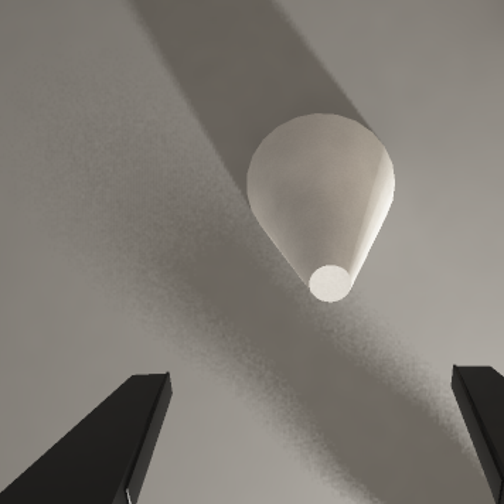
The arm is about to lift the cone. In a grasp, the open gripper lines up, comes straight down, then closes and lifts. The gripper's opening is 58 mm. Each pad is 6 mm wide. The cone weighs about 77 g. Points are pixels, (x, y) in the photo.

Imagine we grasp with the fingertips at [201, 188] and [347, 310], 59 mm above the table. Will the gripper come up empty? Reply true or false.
true
